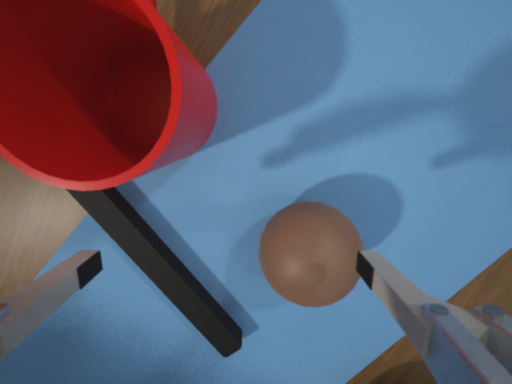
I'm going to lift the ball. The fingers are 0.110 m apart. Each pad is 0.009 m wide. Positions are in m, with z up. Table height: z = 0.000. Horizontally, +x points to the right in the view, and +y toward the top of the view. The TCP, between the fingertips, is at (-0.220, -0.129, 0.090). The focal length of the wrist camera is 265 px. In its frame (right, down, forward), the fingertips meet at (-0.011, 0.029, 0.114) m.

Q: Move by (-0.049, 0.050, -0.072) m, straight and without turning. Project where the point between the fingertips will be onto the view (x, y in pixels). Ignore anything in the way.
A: (162, 136)

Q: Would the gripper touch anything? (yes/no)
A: no

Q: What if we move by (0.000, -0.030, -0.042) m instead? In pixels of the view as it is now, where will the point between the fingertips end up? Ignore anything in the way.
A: (237, 272)
